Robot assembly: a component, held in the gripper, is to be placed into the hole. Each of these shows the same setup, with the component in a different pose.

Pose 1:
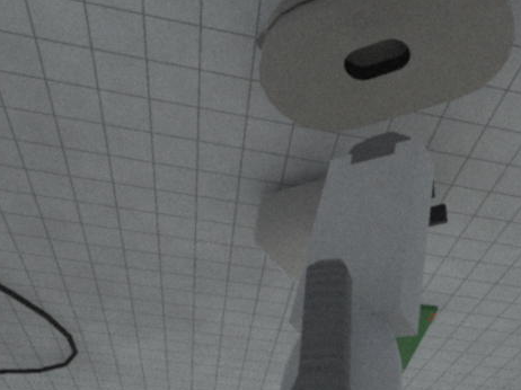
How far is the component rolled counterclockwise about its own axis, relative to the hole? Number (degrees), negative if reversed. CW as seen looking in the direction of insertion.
3
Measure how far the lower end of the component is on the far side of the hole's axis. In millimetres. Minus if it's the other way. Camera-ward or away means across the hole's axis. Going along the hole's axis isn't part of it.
5
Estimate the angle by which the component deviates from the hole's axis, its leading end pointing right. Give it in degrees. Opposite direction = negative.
8

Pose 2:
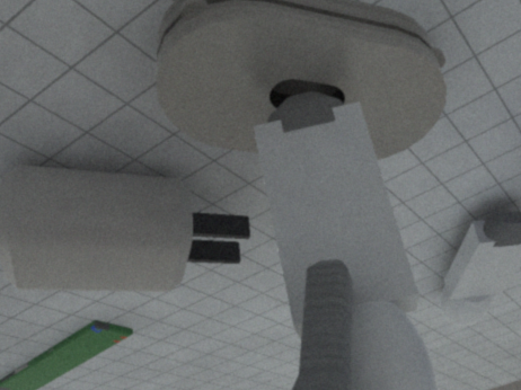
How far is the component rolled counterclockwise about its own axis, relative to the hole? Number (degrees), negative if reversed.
26
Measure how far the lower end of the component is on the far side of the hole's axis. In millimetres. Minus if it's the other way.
-1
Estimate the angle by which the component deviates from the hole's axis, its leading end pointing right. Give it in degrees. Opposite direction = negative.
-4

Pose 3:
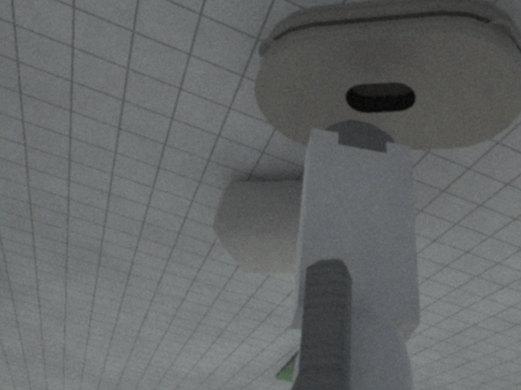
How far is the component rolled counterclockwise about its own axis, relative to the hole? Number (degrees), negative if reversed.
-25
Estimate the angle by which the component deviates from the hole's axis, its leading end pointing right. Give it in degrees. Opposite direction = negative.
-6

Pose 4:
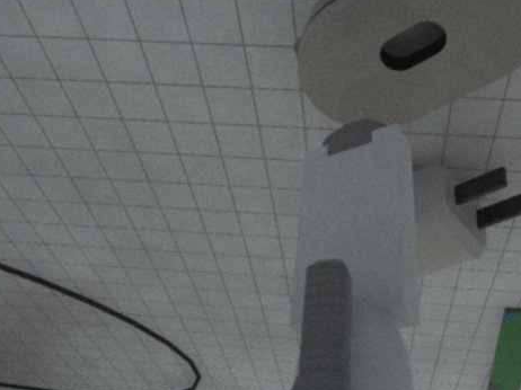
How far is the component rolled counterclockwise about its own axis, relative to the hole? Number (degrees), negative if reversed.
-12
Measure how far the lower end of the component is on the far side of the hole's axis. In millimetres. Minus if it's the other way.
8
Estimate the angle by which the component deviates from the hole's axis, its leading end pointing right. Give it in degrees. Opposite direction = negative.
-3

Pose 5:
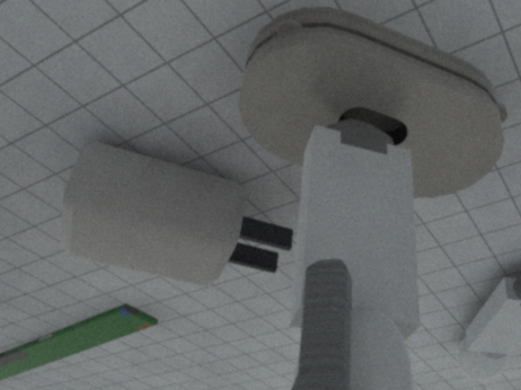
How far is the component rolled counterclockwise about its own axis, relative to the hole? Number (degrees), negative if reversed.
6
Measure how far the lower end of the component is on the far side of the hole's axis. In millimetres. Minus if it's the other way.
-2
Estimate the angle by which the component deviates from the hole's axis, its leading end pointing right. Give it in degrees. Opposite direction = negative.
0

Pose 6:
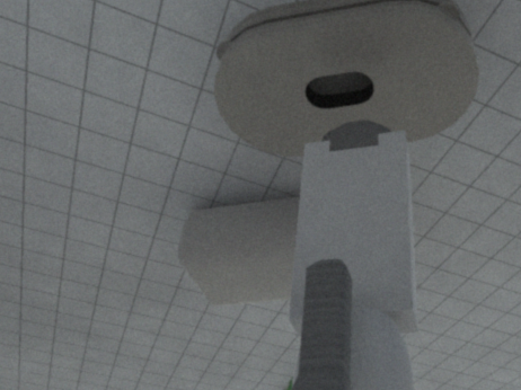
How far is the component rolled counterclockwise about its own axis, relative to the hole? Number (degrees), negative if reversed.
0
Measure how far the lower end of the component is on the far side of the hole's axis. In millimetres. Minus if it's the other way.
0
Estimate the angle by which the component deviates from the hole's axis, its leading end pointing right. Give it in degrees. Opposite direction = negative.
0

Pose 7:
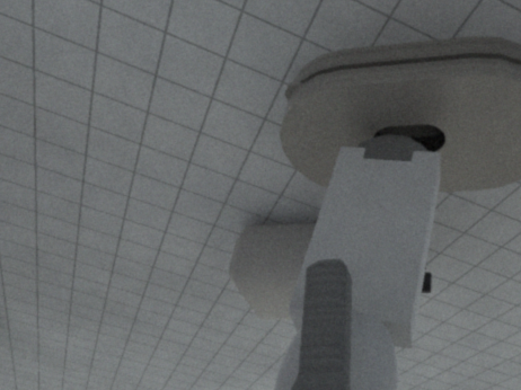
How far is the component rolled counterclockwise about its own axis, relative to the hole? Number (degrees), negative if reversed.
-4
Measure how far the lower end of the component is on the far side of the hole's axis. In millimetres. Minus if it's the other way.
0
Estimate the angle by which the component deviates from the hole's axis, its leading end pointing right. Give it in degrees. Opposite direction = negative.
6

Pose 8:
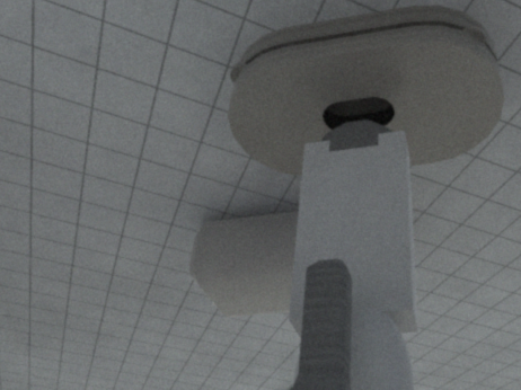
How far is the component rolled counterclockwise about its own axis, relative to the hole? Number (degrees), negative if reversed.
0
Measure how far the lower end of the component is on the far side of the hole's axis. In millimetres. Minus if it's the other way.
0
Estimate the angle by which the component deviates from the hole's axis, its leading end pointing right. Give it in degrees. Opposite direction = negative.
0
